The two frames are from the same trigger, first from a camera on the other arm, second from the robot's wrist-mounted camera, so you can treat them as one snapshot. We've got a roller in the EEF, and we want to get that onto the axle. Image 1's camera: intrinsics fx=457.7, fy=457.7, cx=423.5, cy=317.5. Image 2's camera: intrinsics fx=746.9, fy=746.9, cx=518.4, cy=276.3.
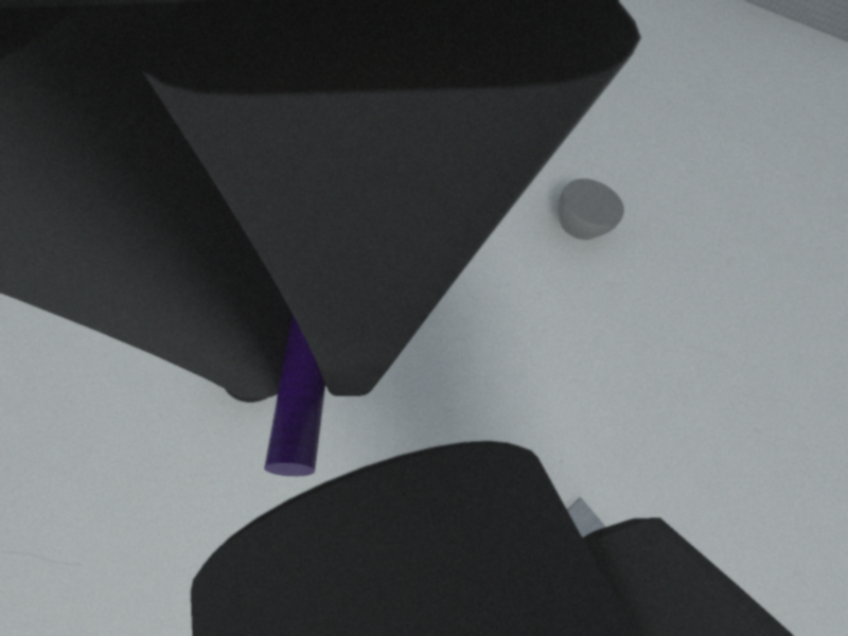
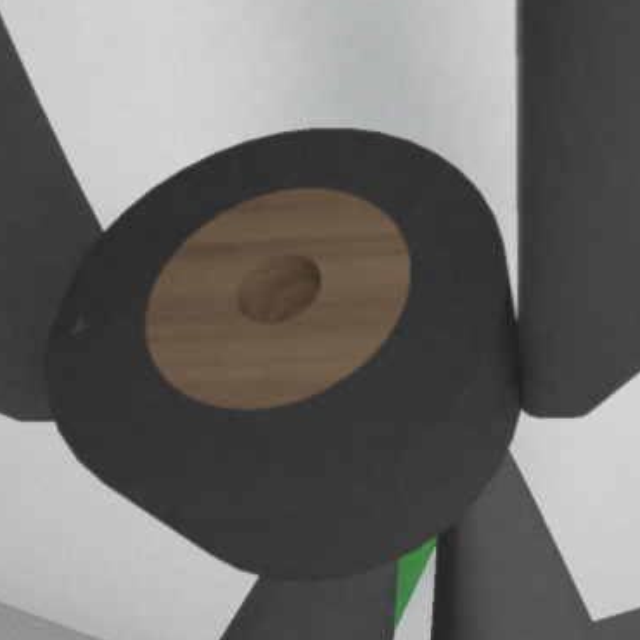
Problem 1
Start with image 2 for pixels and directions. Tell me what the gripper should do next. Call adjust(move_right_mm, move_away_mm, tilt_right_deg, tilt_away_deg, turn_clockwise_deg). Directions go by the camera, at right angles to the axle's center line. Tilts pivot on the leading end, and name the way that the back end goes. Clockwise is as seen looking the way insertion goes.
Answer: adjust(11.7, 7.2, 19, 9, 0)
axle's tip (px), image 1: (289, 470)
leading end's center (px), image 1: (381, 528)
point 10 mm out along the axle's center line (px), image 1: (276, 557)
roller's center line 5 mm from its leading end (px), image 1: (396, 577)
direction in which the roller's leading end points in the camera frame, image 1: [-0.35, -0.73, 0.59]
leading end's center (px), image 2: (340, 389)
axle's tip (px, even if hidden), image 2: (450, 399)
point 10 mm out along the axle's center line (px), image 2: (469, 350)
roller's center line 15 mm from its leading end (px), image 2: (291, 308)
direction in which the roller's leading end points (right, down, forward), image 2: [0.08, 0.58, 0.81]
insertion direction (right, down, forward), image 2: [-0.26, 0.64, 0.72]
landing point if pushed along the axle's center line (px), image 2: (334, 427)
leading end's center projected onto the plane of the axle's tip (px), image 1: (384, 456)
